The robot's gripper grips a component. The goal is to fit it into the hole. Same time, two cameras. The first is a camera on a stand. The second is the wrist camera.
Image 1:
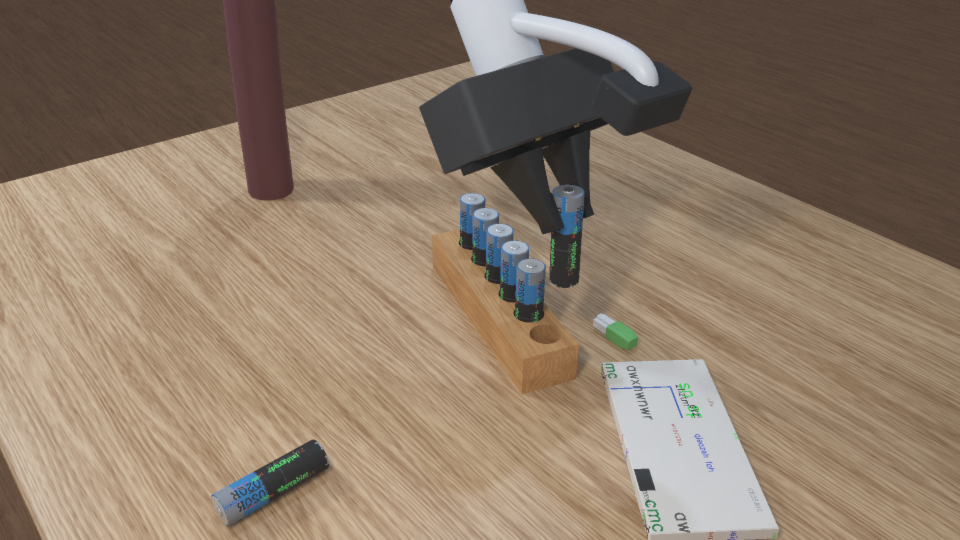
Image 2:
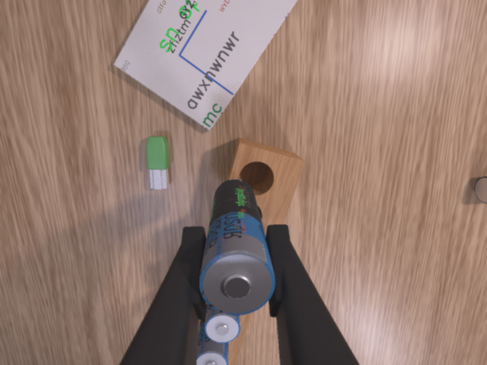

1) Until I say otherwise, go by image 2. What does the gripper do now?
Move the component 15 mm to the right. Then slide it straight in.
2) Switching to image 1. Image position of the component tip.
(564, 280)
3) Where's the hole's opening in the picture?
(545, 334)
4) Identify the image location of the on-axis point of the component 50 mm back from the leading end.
(567, 217)
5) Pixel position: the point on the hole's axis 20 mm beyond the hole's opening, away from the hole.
(546, 311)
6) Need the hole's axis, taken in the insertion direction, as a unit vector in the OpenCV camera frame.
[-0.01, 0.84, 0.54]
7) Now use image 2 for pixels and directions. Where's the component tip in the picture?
(234, 198)
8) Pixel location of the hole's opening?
(256, 178)
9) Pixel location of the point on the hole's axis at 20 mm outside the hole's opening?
(259, 187)
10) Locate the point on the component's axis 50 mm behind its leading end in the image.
(236, 248)
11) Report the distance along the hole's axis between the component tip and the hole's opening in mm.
41 mm
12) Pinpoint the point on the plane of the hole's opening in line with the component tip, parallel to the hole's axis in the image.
(234, 178)
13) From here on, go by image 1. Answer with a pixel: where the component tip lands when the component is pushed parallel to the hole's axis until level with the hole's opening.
(560, 326)
